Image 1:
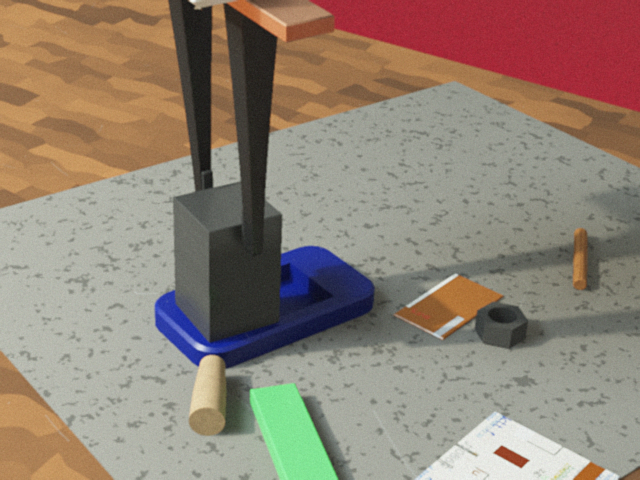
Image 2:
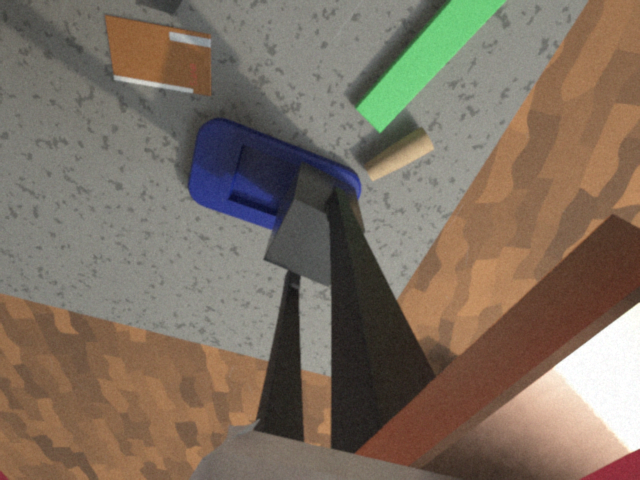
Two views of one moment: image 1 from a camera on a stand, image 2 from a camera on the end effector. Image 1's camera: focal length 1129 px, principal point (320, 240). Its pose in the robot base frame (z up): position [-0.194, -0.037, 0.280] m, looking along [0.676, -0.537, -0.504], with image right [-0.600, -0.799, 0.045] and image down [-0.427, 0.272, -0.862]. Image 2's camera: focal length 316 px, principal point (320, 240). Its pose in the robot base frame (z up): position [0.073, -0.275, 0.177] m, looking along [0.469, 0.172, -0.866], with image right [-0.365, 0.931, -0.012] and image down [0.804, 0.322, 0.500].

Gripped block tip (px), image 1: (226, 313)
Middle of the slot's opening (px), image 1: (281, 290)
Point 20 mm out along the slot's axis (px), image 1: (282, 251)
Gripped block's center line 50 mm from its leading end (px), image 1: (227, 209)
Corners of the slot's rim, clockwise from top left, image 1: (228, 284), (289, 262), (334, 296), (271, 320)
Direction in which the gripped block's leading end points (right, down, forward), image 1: [-0.05, 0.86, 0.50]
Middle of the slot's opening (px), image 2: (263, 184)
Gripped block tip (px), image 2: (315, 198)
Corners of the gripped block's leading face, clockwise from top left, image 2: (302, 160), (355, 187), (327, 232), (278, 210)
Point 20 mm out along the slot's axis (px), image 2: (257, 197)
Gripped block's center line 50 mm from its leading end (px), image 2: (312, 244)
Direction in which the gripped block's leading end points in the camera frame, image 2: [0.01, -0.50, 0.87]
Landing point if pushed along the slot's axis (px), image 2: (315, 198)
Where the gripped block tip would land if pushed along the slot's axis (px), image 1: (226, 313)

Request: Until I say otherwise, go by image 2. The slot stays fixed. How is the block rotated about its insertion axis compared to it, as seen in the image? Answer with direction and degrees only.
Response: clockwise 5.6 degrees
